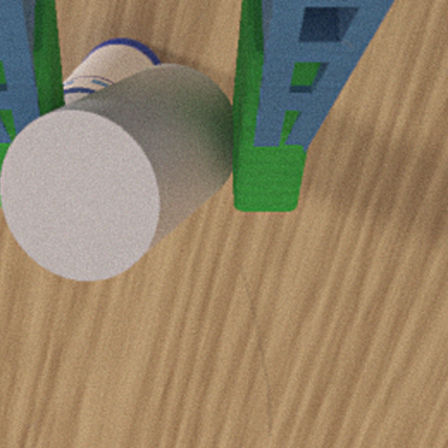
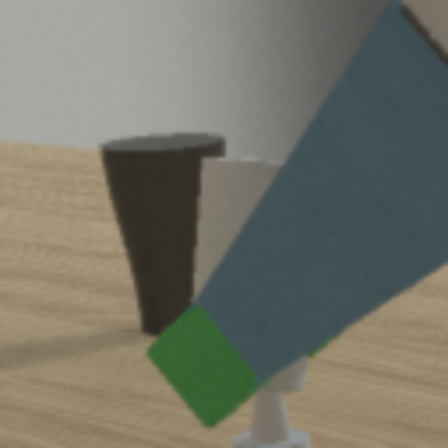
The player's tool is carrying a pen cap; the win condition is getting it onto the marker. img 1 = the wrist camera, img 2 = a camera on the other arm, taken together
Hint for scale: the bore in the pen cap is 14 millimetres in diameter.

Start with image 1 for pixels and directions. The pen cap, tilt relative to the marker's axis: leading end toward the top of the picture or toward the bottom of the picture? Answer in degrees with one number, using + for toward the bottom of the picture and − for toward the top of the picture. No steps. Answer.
2
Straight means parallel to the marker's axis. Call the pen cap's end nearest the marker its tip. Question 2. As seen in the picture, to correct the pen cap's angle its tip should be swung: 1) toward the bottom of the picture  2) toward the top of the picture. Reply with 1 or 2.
2
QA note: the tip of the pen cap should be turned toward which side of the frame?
Left
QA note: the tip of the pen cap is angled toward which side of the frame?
Right
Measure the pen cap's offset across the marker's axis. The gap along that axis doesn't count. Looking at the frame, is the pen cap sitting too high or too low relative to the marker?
Too high
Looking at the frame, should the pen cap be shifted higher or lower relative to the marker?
Lower
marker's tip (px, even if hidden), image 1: (52, 177)
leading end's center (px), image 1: (172, 136)
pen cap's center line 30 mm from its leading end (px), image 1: (83, 194)
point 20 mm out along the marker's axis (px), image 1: (16, 225)
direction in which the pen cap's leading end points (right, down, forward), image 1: [0.29, -0.44, 0.85]
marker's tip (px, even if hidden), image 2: (267, 387)
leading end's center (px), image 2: (246, 385)
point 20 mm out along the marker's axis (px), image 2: (259, 254)
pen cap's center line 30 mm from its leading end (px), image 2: (260, 171)
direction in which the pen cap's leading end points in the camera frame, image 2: [-0.07, 1.00, -0.02]
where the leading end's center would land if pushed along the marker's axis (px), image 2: (248, 418)
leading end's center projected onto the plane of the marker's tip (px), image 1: (177, 127)
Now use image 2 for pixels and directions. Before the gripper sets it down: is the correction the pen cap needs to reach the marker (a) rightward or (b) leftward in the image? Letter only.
a
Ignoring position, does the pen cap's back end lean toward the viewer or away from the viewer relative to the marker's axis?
away
